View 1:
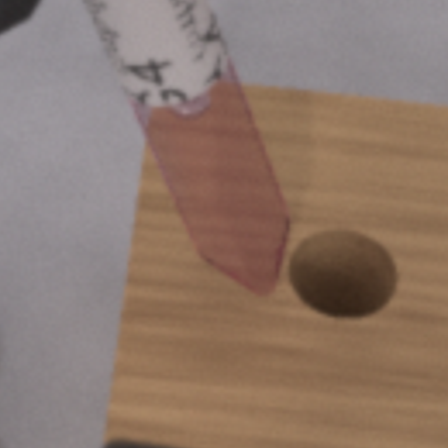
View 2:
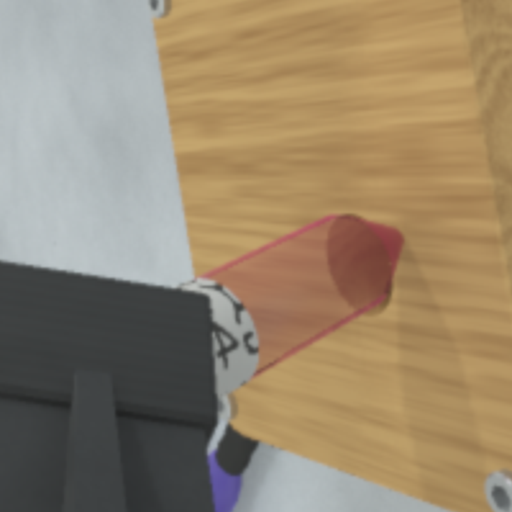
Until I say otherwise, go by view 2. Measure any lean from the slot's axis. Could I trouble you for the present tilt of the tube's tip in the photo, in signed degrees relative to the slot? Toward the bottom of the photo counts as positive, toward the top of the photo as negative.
-8°
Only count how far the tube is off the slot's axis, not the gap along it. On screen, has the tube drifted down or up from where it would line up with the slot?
Up
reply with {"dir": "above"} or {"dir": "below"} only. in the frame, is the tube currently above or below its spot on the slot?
{"dir": "above"}
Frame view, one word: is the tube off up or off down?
up
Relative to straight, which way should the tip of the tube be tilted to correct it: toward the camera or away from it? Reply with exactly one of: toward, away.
toward
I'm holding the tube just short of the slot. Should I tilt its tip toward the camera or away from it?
Toward the camera.
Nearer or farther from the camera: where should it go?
farther
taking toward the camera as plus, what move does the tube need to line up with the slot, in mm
-11.1 mm
